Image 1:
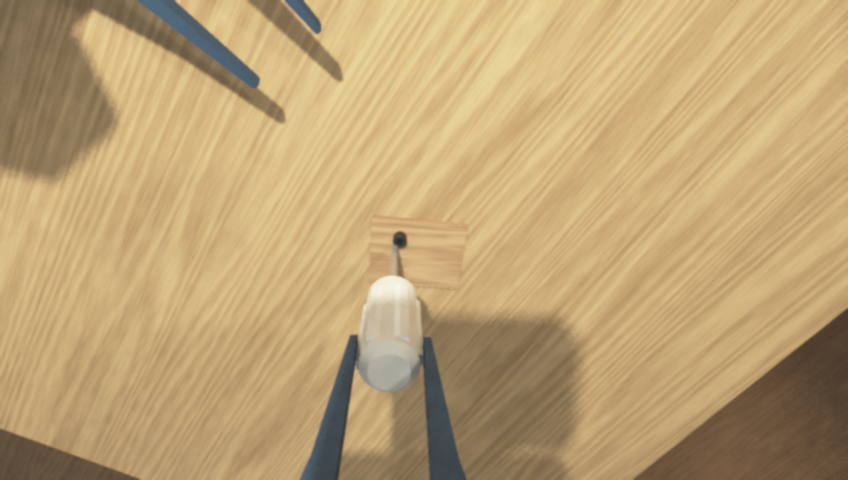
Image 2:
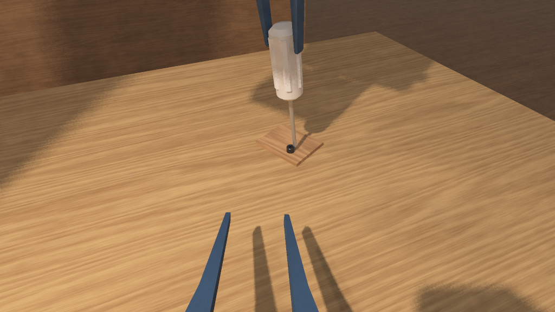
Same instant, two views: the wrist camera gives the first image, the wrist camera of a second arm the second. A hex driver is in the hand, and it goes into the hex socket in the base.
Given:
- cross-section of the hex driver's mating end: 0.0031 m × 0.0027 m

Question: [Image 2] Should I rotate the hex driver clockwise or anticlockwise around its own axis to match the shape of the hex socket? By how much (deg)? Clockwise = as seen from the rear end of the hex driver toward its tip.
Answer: Can't tell exactly from this view: probably between 34° clockwise and 5° anticlockwise. I'd look again from closer, or from another side.
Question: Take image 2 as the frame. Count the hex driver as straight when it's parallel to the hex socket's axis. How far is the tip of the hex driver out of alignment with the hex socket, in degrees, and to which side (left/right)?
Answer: 5 degrees, right
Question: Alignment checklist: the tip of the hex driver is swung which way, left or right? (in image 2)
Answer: right
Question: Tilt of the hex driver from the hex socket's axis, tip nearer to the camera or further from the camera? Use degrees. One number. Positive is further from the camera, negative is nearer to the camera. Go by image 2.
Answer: 4
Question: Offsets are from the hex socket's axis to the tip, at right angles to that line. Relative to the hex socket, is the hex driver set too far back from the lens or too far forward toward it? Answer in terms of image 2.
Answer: Too far back from the lens, 1 mm.
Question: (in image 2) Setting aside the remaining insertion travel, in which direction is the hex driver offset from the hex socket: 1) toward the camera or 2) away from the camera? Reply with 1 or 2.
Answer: 2
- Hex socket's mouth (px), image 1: (399, 242)
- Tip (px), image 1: (394, 247)
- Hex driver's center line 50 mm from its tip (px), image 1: (392, 295)
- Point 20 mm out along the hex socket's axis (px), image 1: (398, 262)
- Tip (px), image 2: (294, 145)
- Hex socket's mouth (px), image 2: (290, 146)
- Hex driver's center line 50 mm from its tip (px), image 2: (289, 94)
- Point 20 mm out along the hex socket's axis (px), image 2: (290, 126)
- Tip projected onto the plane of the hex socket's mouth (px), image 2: (294, 145)
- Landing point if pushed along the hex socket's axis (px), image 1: (394, 246)
